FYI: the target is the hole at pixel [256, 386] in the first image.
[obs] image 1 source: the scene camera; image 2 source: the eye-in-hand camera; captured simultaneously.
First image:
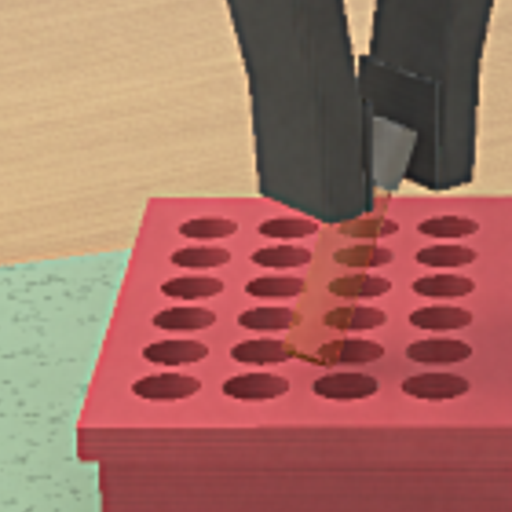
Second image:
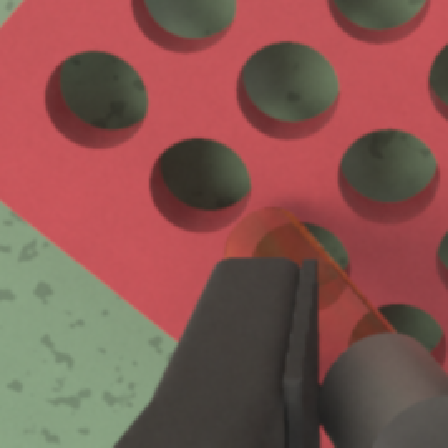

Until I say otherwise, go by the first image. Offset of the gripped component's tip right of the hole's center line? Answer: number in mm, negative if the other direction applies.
10
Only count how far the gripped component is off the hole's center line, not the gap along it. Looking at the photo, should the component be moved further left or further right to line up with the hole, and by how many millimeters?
Further left, 10 mm
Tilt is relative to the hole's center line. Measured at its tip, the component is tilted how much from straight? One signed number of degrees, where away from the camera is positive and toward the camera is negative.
-14°
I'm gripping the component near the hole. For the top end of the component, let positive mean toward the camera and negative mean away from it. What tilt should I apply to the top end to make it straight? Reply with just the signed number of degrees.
14
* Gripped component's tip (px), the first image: [308, 358]
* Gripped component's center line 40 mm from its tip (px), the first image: [372, 163]
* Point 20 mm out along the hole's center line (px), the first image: [252, 291]
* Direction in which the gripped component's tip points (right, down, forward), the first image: [-0.31, 0.94, 0.14]
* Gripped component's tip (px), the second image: [263, 244]
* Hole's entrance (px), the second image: [200, 185]
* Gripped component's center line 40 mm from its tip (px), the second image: [391, 411]
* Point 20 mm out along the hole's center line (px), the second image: [172, 253]
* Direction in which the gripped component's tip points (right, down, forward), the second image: [-0.41, -0.22, 0.88]
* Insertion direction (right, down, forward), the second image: [0.00, -0.22, 0.98]
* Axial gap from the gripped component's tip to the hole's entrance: 5 mm
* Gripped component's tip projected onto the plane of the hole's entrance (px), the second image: [267, 227]
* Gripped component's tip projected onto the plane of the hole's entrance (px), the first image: [309, 383]
